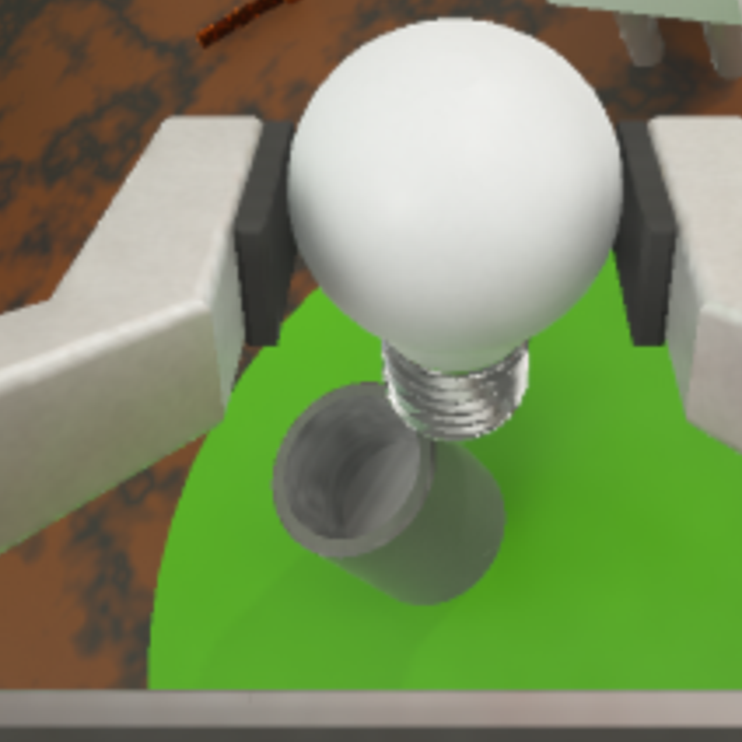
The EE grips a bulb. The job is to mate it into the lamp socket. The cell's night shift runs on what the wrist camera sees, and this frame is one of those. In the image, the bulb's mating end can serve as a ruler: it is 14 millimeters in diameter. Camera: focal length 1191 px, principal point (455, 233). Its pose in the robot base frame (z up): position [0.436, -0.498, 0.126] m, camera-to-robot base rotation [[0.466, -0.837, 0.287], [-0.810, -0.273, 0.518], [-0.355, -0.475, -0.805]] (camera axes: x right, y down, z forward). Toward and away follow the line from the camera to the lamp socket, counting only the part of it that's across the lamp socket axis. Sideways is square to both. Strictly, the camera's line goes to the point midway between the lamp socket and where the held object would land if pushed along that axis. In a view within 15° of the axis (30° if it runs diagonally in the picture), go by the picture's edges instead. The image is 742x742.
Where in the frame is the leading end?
(455, 381)
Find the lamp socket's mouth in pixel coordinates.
(350, 465)
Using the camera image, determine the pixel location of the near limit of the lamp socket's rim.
(398, 510)
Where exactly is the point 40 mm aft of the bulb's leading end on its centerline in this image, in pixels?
(455, 97)
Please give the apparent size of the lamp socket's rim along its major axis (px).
152 px
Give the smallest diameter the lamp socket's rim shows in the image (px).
126 px
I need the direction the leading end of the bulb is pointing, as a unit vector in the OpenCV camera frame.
[0.00, 0.60, 0.80]
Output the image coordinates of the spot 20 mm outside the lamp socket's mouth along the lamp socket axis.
(253, 392)
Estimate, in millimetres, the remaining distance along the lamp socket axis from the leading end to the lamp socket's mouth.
3.9 mm
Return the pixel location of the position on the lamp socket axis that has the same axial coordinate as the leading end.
(334, 452)
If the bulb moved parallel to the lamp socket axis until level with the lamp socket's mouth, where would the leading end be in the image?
(468, 396)
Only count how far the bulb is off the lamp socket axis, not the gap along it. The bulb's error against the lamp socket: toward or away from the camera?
Toward
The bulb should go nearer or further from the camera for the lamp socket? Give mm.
Further, 5.2 mm.
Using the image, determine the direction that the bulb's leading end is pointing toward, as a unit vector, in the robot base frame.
[-0.27, 0.25, -0.93]
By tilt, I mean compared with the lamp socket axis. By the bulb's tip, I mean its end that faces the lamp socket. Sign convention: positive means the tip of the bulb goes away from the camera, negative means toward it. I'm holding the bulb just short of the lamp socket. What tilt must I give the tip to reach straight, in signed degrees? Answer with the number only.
-11
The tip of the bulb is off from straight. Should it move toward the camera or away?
toward
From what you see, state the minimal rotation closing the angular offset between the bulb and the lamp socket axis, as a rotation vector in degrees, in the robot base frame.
[-15, -16, 0]
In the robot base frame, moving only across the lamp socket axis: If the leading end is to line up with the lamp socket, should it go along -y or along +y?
+y
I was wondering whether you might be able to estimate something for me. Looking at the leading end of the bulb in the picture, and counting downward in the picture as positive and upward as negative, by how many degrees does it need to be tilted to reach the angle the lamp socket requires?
-19°
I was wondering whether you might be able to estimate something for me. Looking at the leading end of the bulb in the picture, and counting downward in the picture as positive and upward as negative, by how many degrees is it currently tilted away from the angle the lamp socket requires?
+19°
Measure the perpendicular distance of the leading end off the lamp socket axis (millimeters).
13.9 mm
